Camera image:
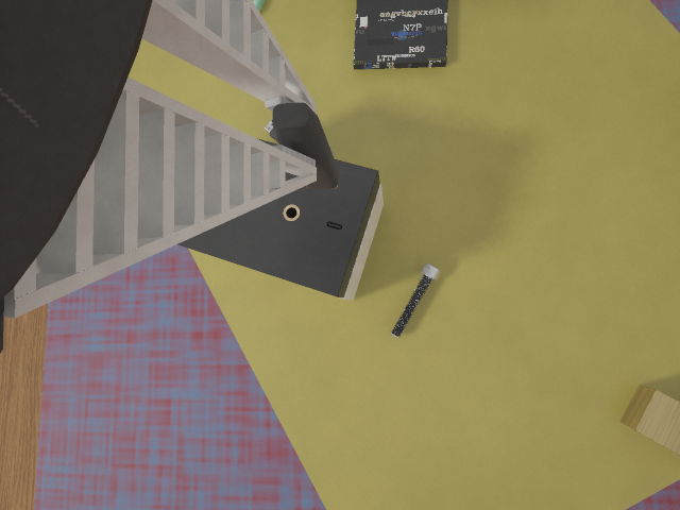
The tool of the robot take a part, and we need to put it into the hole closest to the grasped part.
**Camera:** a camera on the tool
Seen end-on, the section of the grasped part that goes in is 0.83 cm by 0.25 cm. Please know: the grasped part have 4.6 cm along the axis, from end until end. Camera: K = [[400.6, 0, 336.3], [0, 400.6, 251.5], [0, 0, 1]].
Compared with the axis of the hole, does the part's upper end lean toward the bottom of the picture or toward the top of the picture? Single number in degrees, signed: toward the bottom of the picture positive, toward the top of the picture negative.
-4.0

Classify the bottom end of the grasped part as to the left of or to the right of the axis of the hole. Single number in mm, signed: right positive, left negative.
8.0

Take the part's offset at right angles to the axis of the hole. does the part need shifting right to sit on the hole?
no

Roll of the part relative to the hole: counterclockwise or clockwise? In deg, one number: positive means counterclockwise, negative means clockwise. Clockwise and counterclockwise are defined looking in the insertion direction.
16.9

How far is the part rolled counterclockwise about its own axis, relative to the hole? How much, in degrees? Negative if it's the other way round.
16.9

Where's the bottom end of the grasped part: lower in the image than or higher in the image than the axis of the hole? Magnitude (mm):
Lower, 0.5 mm

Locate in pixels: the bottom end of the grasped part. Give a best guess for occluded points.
(326, 185)

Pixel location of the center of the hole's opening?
(334, 225)

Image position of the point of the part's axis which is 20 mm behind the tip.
(314, 161)

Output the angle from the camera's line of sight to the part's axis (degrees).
23.5°

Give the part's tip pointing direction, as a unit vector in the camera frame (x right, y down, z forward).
[0.16, 0.20, 0.97]

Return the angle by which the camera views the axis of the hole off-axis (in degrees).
14.3°

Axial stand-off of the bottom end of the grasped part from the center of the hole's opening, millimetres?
Hard to tell from nearly end-on: roughly 64 to 86 mm. A side view would help.

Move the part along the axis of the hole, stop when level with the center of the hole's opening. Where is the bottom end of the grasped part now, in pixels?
(349, 226)
